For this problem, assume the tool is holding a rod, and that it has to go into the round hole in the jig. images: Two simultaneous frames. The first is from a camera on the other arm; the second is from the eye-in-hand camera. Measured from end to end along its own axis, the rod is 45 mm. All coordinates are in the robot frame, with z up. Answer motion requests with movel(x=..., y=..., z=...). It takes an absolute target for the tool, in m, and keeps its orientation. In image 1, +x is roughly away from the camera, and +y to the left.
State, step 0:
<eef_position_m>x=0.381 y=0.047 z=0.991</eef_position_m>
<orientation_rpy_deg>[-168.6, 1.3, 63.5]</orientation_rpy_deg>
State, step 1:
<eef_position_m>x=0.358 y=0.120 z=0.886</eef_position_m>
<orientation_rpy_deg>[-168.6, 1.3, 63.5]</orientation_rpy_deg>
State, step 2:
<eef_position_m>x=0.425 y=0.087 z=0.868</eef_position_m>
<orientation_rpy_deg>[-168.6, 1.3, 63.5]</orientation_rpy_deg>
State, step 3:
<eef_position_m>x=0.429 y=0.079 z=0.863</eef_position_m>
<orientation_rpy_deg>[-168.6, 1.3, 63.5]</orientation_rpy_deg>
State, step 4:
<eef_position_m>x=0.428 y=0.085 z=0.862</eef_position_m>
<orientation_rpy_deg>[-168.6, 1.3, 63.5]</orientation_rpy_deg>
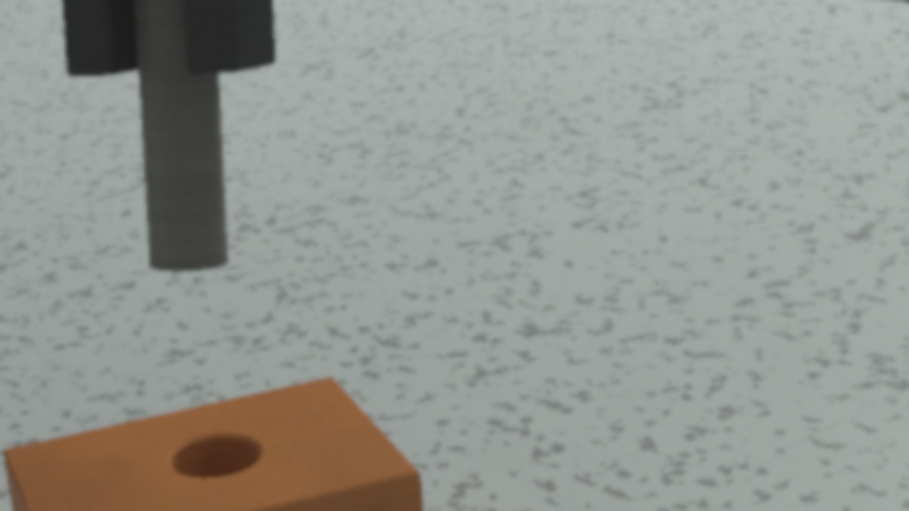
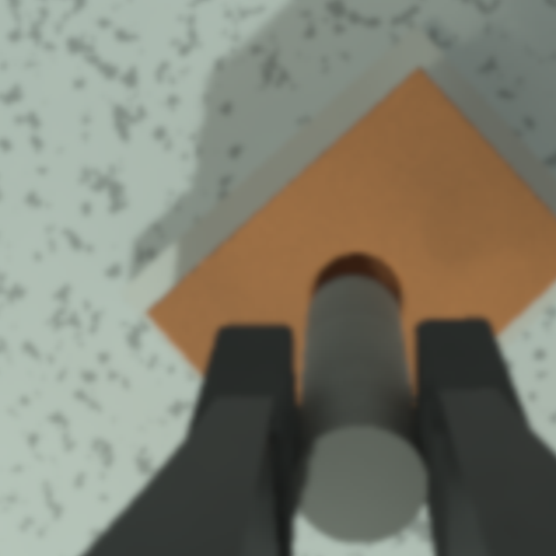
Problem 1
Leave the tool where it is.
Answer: movel(x=0.428, y=0.085, z=0.862)
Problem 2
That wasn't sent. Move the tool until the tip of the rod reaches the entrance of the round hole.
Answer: movel(x=0.428, y=0.085, z=0.831)
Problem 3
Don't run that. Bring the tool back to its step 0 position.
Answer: movel(x=0.381, y=0.047, z=0.991)
